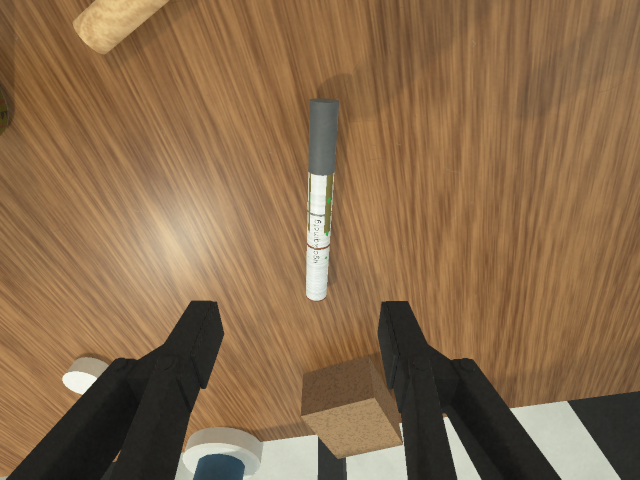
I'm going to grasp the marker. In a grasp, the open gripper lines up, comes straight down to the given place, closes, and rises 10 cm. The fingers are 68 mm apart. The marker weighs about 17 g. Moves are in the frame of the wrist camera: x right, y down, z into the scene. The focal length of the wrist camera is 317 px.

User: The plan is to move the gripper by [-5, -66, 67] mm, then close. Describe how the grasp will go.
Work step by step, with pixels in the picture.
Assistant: Open fingertips: [245, 189] and [351, 189]
Their height above the table: 6 mm
Way in: clear.
The fingers overlap it by 10 mm from their tips.
Width at the pads: 17 mm
Once gripped, the pads press on it head-on.
Weight: about 17 g
Center of mass: [319, 214], 17 mm horizontally from the middle of where it's gripped
The pads can hold that.
Answer: It's held firmly, and lifts cleanly.

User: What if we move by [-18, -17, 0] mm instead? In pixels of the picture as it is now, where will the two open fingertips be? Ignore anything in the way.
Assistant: [178, 277] and [336, 277]

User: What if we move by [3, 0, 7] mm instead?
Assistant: [231, 314] and [381, 314]

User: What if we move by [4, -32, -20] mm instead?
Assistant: [215, 245] and [400, 244]

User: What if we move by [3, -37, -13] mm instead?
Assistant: [219, 231] and [393, 231]

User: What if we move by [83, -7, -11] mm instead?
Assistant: [421, 307] and [593, 307]

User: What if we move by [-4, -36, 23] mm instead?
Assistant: [228, 235] and [363, 235]

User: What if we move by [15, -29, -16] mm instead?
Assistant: [246, 252] and [426, 252]

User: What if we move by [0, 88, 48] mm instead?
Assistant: [246, 448] and [363, 448]
